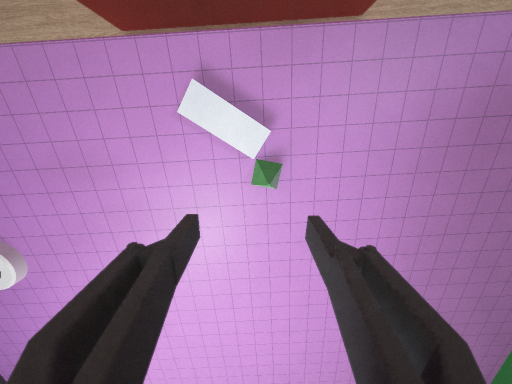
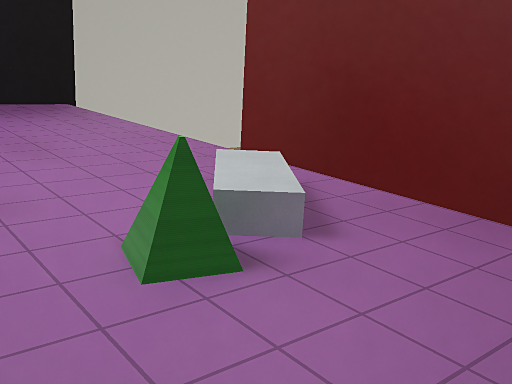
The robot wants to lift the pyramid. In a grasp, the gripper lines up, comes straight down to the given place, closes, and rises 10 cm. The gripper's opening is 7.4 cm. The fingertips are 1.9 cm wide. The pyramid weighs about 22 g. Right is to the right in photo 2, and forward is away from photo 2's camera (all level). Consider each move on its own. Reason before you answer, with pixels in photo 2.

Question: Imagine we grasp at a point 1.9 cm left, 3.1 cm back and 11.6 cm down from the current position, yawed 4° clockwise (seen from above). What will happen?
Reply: Open fingertips: (72, 163) and (129, 213)
Their height above the table: 3.2 cm
Way in: clear.
Between the pads: nothing. They close 1.4 cm to the side of it.
Answer: The fingers miss it, and close on air.

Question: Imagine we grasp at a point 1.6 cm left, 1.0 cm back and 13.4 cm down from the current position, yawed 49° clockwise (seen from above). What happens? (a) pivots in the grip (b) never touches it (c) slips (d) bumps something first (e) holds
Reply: Open fingertips: (64, 248) and (161, 195)
Their height above the table: 1.3 cm
Way in: clear.
The fingers overlap it by 0.7 cm from their tips.
They meet a corner or a slope.
That's too steep for friction to hold.
Answer: c

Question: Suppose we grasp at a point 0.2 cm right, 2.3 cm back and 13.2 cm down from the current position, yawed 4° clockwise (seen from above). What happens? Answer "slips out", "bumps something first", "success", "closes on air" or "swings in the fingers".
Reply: Open fingertips: (130, 199) and (205, 259)
Their height above the table: 1.6 cm
Way in: clear.
The fingers overlap it by 3.2 cm from their tips.
Width at the pads: 2.6 cm
Once gripped, the pads press on it about 20° from head-on.
Weight: about 22 g
Center of mass: (179, 227), 0.6 cm horizontally from the middle of where it's gripped
The pads can hold that.
Answer: success

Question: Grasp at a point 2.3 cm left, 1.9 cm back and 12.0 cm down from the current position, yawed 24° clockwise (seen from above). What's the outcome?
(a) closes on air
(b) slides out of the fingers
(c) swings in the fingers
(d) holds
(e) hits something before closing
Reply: Open fingertips: (104, 165) and (81, 216)
Their height above the table: 2.8 cm
Way in: clear.
Between the pads: nothing. They close 1.1 cm to the side of it.
Answer: a
